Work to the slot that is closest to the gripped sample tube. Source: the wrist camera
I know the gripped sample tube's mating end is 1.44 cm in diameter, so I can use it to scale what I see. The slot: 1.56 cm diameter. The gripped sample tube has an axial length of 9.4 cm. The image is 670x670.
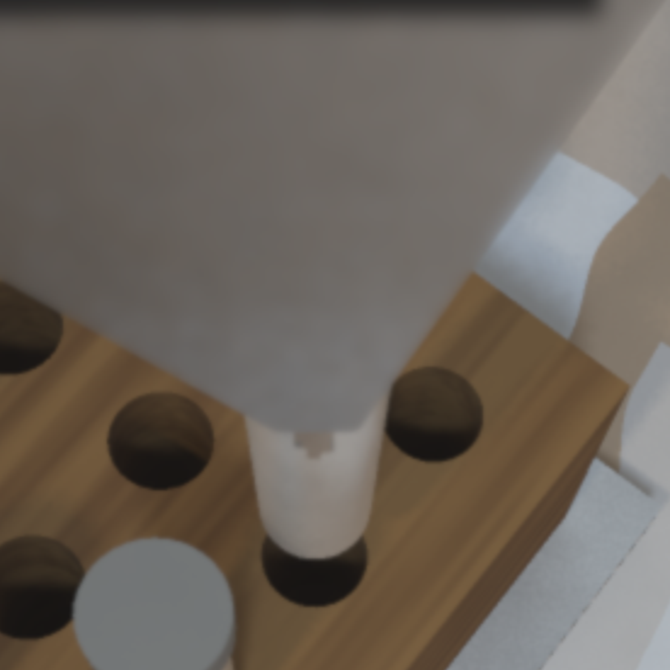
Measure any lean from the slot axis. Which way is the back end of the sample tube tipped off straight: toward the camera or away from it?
The back end is tipped toward the camera.

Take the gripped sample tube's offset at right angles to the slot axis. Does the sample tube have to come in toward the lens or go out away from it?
out

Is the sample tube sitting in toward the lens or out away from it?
in
